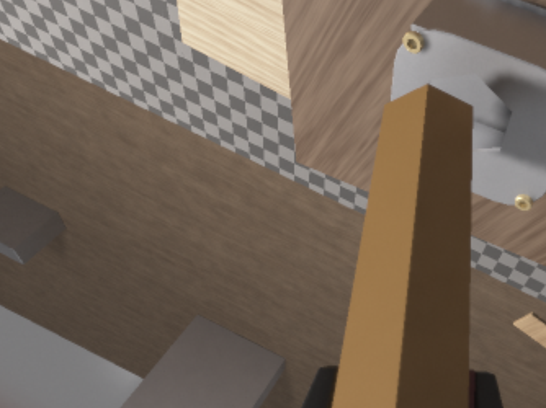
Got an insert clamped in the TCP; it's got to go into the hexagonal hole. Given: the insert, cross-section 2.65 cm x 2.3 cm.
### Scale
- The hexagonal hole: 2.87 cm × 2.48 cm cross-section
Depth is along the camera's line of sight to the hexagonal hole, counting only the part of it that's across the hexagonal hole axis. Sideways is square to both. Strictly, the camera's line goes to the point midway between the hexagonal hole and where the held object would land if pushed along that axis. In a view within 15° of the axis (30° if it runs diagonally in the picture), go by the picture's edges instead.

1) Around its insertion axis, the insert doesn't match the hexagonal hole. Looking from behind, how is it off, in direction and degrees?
Counter-clockwise by 9°
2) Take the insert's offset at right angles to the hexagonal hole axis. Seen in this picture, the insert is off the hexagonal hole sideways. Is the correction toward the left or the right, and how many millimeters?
Toward the right, 7.1 mm
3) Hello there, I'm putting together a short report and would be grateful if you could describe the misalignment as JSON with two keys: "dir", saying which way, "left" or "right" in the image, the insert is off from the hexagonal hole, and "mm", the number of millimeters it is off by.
{"dir": "left", "mm": 7.1}
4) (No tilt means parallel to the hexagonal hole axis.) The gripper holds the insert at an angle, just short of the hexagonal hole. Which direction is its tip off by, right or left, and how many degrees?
Left, 19 degrees
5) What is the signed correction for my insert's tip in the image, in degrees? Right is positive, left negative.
19°
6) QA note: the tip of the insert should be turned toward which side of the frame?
Right
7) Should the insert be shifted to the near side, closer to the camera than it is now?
No
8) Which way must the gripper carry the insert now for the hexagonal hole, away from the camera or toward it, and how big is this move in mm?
Away from the camera, 1.4 mm.
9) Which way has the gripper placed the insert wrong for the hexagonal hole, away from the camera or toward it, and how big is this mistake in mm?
Toward the camera, 1.4 mm.
